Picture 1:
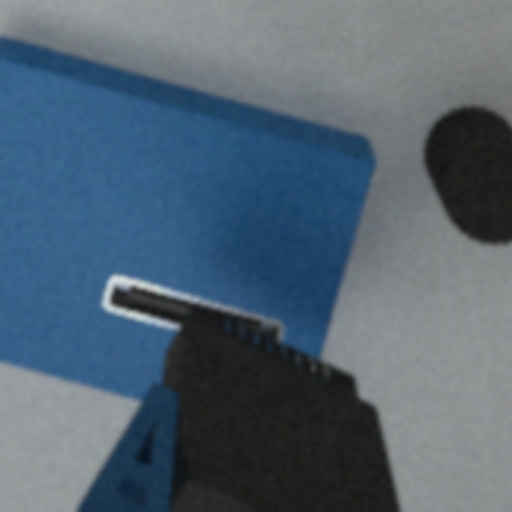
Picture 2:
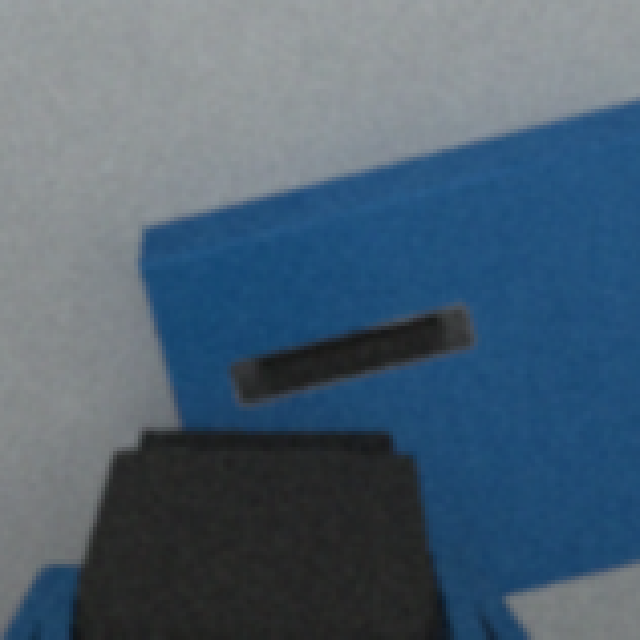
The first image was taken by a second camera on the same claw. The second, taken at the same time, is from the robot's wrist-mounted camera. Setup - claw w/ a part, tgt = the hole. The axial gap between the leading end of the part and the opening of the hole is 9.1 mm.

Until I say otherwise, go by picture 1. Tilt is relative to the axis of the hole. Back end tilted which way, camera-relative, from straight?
Away from the camera.
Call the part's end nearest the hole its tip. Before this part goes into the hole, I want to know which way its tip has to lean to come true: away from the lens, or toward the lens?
Away from the lens
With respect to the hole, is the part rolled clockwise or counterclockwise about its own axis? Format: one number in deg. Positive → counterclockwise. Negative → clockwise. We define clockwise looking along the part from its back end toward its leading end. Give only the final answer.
-12.3
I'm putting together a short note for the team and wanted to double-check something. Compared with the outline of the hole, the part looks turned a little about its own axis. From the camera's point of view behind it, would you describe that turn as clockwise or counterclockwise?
Clockwise
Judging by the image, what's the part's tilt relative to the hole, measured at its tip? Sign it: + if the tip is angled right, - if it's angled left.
-2.5°
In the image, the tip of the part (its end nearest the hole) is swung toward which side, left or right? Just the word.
left
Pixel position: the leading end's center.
(269, 350)
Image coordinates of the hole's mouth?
(194, 315)
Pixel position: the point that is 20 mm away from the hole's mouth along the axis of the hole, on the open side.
(185, 392)
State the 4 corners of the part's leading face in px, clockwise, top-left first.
(194, 300), (356, 375), (342, 399), (180, 324)
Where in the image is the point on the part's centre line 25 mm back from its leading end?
(280, 479)
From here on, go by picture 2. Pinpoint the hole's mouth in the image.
(352, 355)
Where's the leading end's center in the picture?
(266, 449)
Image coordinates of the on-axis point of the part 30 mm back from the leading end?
(254, 628)
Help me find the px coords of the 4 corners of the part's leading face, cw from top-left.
(139, 427), (393, 430), (395, 472), (141, 469)
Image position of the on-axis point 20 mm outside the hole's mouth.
(372, 455)
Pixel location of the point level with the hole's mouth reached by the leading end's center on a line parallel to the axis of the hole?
(263, 404)
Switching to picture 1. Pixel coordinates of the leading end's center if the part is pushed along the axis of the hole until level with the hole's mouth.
(268, 317)
